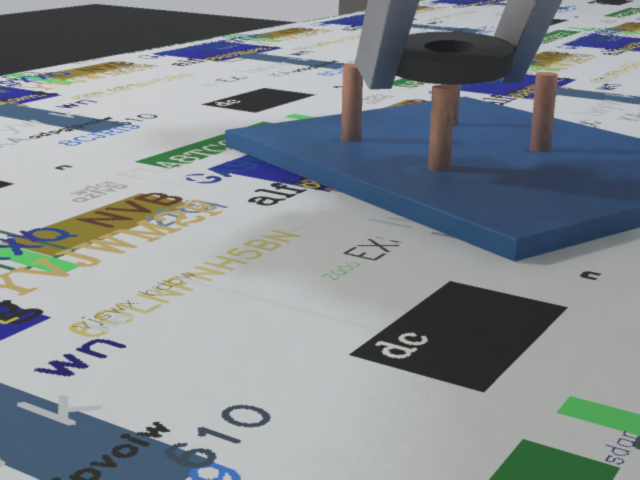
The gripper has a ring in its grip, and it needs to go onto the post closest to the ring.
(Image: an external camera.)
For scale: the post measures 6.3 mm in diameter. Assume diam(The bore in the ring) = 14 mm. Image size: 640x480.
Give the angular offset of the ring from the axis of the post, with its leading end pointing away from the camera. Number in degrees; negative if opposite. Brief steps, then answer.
Leading end at [448, 67]
10 mm back along its center line: [450, 30]
If it were straight, that would be at [450, 30]
The difference has a component of 0.5 px closer to the camera
At about 0.48 px/mm, that's 0.5 / 0.48 = 1.0 mm
Its rear end leans asin(1.0 / 10) = 6° that way, so its leading end points farther from the camera
Final answer: +6
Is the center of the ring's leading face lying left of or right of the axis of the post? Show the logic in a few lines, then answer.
Leading end at [448, 67], post at [443, 86]
Gap along the axis ≈ 5.4 mm
Pushed straight on, it lands at [447, 87]
Its miss has a component of 4.0 px right
Scale that way ≈ 3.66 px/mm
Offset = 4.0 / 3.66 = 1.1 mm
Final answer: Right
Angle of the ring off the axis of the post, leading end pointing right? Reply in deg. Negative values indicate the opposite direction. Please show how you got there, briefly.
Leading end at [448, 67]
10 mm back along its center line: [450, 30]
If it were straight, that would be at [450, 30]
The difference has a component of 0.5 px left
At about 3.74 px/mm, that's 0.5 / 3.74 = 0.1 mm
Its rear end leans asin(0.1 / 10) = 1° that way, so its leading end points right
Final answer: +1
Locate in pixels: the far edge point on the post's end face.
[443, 84]
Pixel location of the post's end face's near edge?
[443, 89]
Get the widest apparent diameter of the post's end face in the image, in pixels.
23
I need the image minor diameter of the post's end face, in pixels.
4
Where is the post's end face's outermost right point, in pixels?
[455, 87]
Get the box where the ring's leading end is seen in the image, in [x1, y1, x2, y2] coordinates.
[386, 51, 512, 84]
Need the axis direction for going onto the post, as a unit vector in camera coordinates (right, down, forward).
[-0.01, 0.94, 0.33]
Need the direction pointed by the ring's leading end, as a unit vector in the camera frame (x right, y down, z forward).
[0.01, 0.90, 0.43]
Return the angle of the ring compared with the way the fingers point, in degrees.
24
